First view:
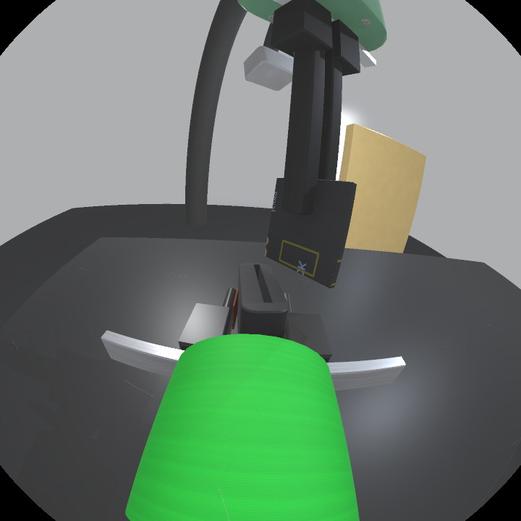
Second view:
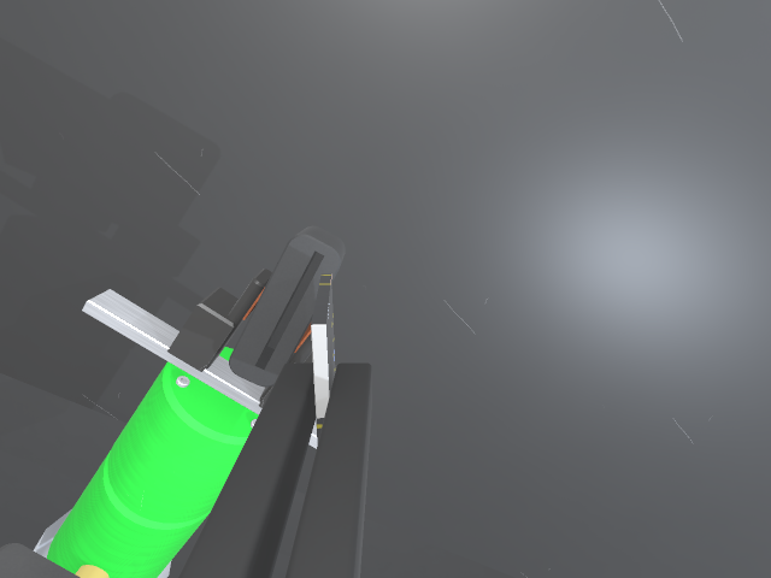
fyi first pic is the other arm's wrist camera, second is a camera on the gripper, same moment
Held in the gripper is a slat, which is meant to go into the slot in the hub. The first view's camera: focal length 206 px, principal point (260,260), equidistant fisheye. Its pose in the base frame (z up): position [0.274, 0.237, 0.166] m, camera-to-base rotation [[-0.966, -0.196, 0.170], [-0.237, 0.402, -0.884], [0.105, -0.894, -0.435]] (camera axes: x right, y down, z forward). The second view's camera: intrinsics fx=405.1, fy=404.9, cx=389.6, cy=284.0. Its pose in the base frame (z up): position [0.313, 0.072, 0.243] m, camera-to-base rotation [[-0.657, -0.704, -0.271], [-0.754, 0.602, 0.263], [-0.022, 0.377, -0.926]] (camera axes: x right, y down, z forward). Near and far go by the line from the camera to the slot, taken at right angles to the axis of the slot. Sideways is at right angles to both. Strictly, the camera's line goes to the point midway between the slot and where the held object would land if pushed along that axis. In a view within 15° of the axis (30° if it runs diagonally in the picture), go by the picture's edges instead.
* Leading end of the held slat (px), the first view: (294,269)
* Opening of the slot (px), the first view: (261,279)
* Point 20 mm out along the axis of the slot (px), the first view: (264,242)
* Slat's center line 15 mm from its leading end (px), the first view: (300,242)
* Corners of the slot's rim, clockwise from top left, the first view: (253,264), (259,264), (272,302), (263,302)
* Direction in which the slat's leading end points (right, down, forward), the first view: [-0.15, 0.95, 0.28]
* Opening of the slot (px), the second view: (288,312)
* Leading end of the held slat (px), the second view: (329,340)
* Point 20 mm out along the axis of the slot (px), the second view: (276,331)
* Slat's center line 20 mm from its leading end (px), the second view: (327,366)
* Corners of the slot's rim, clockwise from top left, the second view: (315,250), (324,255), (264,370), (254,365)
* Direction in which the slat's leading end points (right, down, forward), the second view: [-0.11, -0.27, 0.96]
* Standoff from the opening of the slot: 6.2 mm
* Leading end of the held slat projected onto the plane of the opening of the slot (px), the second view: (331,334)
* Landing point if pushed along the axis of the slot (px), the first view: (293,280)

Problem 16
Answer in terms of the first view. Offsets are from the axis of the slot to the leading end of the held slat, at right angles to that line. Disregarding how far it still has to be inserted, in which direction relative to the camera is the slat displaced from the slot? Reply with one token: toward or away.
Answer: away

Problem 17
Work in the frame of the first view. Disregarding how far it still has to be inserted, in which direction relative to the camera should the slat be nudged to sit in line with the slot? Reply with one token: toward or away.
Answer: toward

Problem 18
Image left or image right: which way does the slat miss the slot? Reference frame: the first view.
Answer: Image right

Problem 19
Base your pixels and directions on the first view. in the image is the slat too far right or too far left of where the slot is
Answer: too far right

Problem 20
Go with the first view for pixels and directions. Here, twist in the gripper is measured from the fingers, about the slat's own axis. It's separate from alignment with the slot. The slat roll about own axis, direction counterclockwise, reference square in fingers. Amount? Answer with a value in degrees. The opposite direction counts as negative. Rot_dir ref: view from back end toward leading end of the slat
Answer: 0

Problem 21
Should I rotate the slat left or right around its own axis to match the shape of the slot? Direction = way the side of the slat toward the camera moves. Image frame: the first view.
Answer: Left

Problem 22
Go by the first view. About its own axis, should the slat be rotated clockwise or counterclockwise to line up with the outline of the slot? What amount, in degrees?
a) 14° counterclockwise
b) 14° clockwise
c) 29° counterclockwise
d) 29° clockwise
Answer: d

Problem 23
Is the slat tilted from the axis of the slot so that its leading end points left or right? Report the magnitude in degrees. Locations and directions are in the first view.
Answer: 4° left

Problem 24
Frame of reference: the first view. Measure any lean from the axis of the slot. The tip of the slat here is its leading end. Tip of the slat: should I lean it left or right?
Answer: Right.

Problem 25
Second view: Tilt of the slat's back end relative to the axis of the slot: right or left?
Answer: Right

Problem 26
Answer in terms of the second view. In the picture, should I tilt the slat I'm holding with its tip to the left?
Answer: No
